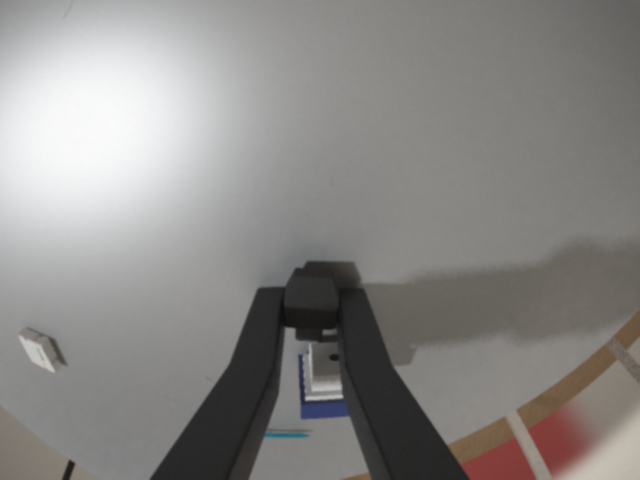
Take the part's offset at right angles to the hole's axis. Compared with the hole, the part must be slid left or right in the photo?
Right
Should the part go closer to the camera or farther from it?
Closer
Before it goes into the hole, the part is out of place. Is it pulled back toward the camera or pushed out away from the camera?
Pushed out
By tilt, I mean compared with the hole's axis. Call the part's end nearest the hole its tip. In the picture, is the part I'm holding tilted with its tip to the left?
Yes
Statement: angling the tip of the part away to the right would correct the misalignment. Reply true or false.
true
